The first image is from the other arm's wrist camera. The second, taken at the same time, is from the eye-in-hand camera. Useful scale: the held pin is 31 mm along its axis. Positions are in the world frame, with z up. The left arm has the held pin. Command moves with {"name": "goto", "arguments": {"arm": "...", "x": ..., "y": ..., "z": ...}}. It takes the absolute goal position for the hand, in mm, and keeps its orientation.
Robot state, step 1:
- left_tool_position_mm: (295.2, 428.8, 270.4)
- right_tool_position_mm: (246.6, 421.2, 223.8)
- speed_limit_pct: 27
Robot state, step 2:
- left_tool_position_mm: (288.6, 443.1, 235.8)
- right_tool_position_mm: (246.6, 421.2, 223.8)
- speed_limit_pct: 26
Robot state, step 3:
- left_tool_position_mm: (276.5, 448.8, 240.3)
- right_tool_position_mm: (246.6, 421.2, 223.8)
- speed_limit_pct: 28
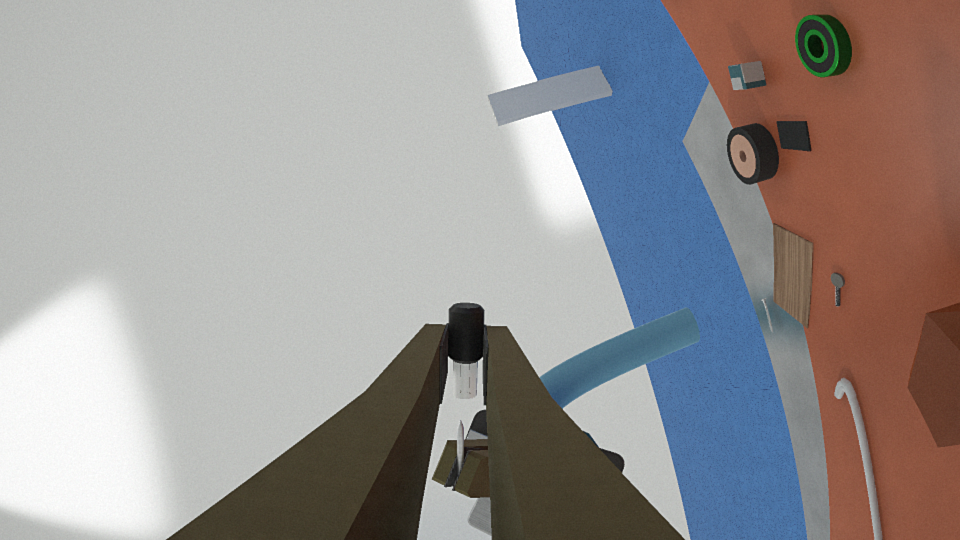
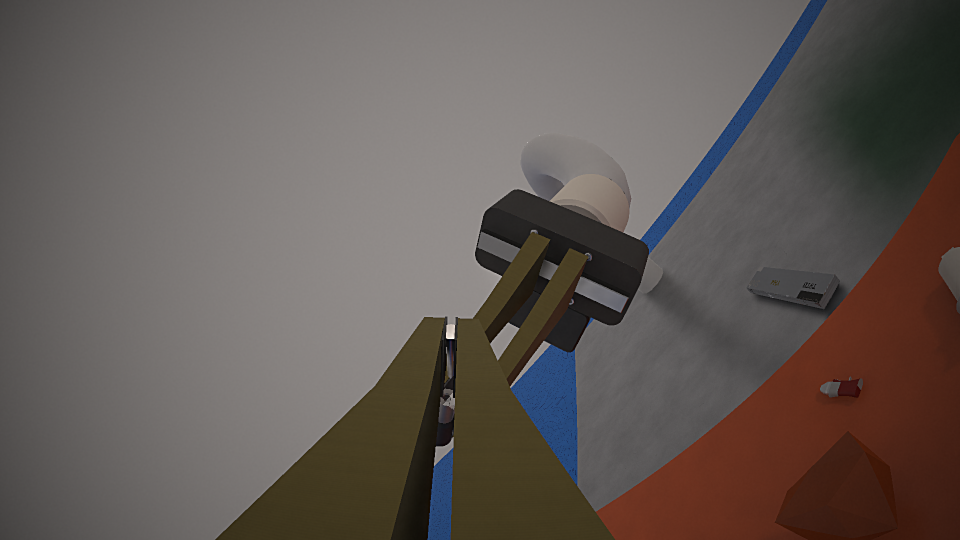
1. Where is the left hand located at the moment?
(276.5, 448.8, 240.3)
